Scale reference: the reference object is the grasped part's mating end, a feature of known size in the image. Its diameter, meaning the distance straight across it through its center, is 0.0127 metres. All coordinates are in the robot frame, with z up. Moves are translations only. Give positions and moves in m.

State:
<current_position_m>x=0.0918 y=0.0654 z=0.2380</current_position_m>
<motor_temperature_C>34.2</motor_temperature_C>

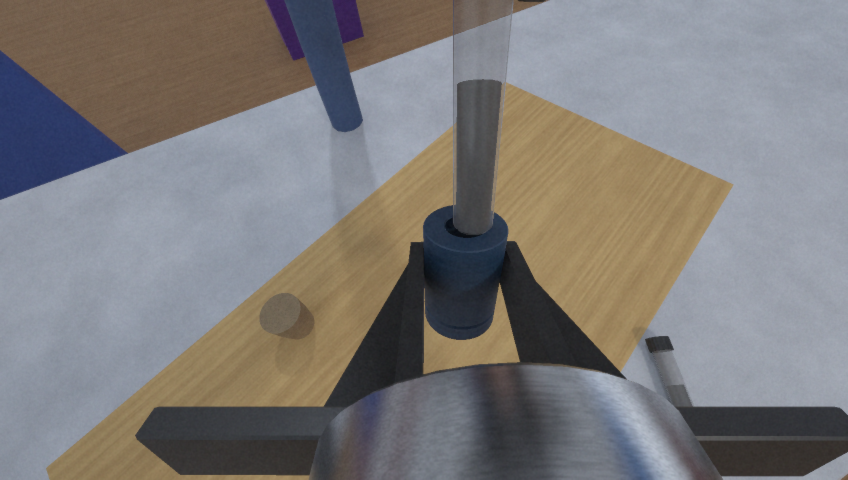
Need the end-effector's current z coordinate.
0.2380
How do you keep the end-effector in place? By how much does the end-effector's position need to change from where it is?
x=0.0000 y=0.0000 z=0.0000
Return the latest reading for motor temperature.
34.2 C
